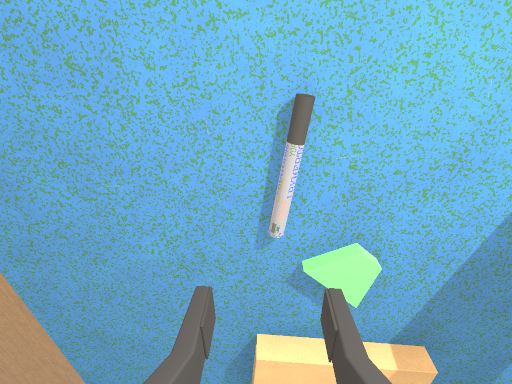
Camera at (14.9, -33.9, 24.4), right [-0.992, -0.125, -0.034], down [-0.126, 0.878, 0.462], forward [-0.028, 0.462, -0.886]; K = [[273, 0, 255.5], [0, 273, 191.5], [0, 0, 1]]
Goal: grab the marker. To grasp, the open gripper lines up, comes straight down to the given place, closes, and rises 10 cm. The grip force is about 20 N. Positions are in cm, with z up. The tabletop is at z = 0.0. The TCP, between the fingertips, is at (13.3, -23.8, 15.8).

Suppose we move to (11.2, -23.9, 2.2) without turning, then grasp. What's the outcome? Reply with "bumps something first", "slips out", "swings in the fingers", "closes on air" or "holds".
closes on air

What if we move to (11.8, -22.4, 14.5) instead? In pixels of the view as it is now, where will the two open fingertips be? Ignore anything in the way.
(246, 305) and (341, 306)

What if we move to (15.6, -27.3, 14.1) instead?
(174, 212) and (283, 212)

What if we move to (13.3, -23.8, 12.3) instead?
(224, 252) and (311, 253)

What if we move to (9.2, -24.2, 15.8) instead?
(306, 308) and (416, 310)
